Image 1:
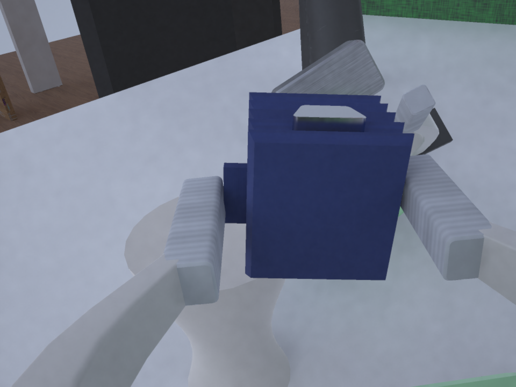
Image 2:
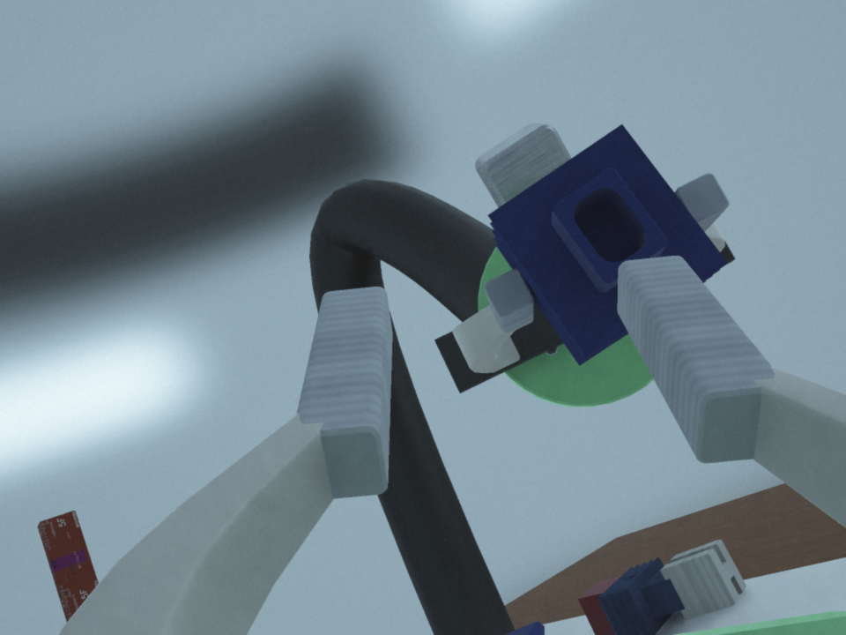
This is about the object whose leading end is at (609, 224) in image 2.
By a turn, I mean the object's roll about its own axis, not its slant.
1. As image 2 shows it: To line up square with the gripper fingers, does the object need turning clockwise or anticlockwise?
clockwise
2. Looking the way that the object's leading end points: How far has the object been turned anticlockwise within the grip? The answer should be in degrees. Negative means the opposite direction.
-8
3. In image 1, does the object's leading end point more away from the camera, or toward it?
away
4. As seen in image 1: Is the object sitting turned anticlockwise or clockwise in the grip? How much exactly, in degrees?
clockwise, 8°
